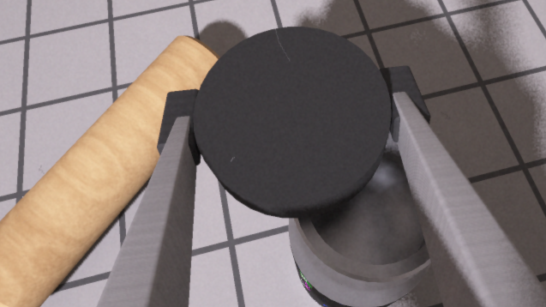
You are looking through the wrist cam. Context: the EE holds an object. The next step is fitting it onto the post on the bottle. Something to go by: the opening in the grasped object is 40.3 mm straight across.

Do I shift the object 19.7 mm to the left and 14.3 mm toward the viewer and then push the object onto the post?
Not yet. That move goes the wrong way. Move the object 19.7 mm to the right and 14.3 mm toward the viewer. Then guide it straight on.
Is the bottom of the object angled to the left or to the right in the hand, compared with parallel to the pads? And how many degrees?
right, 2°
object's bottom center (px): (295, 127)
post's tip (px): (372, 193)
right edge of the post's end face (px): (452, 200)
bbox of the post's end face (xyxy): [294, 122, 452, 277]
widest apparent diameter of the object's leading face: 181 px
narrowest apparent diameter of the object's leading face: 166 px
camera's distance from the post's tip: 11.4 cm
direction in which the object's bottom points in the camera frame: [0.06, 0.48, 0.87]
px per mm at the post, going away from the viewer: 4.2
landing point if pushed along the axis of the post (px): (295, 131)
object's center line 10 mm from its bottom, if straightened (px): (293, 109)
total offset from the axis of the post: 24.3 mm
